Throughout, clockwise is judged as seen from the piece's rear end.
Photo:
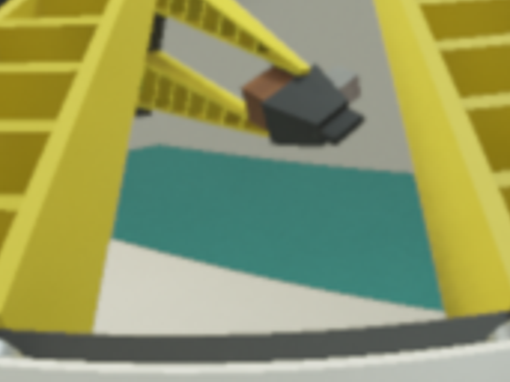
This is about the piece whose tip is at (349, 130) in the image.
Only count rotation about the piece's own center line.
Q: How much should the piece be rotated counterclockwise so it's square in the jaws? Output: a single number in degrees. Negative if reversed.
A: 27
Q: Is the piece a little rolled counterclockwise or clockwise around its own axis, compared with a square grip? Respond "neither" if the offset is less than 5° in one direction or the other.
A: clockwise
